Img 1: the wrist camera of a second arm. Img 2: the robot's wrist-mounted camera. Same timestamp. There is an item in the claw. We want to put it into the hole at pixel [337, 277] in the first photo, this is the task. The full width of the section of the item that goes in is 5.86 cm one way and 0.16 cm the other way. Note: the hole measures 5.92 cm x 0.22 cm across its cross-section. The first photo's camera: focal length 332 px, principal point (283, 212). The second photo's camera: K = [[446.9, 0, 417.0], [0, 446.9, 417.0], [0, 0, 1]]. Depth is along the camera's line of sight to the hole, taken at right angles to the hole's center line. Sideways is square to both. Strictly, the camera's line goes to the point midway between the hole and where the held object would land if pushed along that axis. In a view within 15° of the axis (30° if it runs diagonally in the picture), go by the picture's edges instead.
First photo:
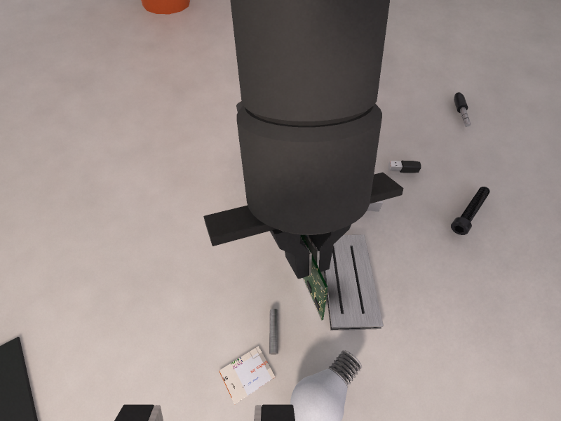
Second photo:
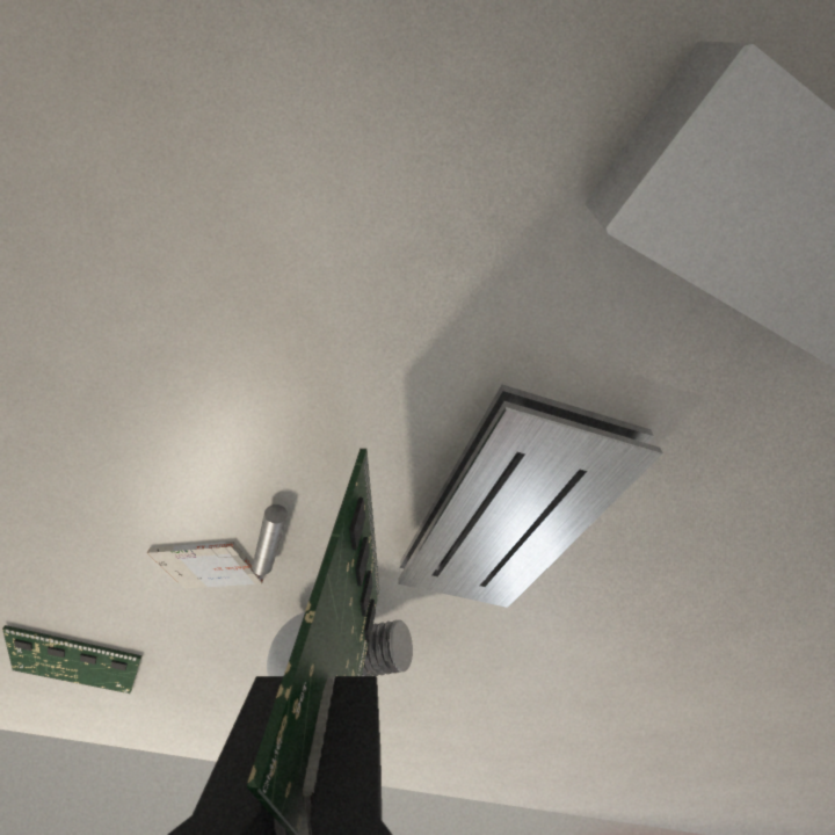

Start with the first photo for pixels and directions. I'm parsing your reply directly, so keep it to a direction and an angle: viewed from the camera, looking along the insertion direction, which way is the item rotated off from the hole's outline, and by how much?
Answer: counterclockwise 18°

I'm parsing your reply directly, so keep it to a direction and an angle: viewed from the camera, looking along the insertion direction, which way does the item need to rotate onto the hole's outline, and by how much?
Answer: clockwise 18°

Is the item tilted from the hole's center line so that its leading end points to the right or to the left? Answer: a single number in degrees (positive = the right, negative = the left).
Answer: 5

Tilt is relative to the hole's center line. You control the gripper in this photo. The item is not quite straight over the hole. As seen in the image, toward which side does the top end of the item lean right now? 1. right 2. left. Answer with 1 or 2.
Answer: 2

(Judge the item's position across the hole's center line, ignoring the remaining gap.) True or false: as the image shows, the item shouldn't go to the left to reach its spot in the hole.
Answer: True

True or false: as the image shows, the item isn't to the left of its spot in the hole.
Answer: False

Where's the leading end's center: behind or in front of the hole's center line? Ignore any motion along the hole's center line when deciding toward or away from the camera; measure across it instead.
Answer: In front

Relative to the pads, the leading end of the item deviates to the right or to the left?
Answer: Right
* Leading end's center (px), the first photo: (306, 285)
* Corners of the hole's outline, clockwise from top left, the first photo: (331, 246), (334, 246), (343, 313), (341, 313)
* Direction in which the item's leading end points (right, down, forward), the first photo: [0.05, 0.58, 0.81]
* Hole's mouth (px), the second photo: (471, 524)
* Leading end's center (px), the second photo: (371, 528)
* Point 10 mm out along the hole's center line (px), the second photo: (472, 556)
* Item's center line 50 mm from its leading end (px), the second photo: (314, 754)
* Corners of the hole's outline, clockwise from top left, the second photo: (516, 452), (525, 455), (438, 576), (431, 575)
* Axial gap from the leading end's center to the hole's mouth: 3 mm
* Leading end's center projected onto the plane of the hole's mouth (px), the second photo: (373, 517)
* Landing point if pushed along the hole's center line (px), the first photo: (306, 287)
